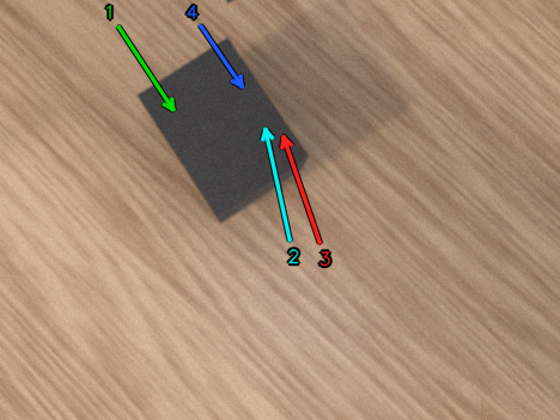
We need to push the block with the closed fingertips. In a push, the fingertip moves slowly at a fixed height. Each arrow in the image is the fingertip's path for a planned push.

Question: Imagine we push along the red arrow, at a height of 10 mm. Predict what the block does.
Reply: It slides, and turns counterclockwise by about 20° (seen from above).

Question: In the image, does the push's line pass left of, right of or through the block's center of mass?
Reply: Right of it

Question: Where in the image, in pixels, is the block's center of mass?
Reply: [224, 134]

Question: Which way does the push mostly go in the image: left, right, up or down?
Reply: up

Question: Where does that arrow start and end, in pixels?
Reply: From [319, 242] to [283, 137]
